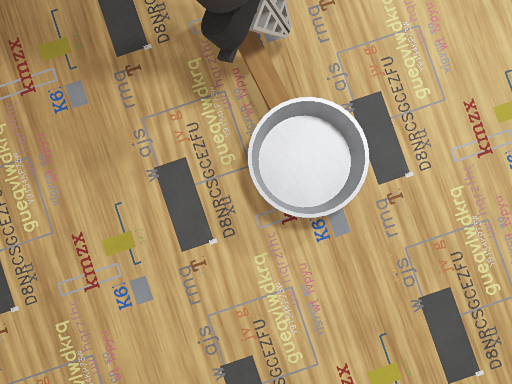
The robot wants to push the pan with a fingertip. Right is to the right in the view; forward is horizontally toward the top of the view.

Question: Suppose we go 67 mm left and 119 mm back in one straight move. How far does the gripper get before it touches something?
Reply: About 18 mm
